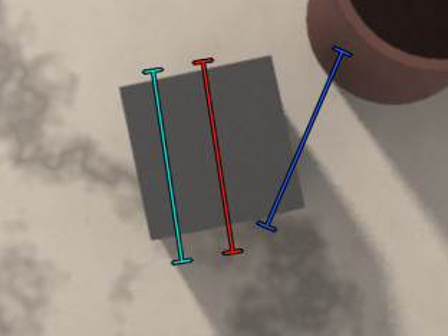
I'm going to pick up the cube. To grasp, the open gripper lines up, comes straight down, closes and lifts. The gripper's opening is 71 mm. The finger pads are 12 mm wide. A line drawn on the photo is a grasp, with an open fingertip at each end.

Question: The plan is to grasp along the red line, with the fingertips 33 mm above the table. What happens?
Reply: It's held firmly, and lifts cleanly.
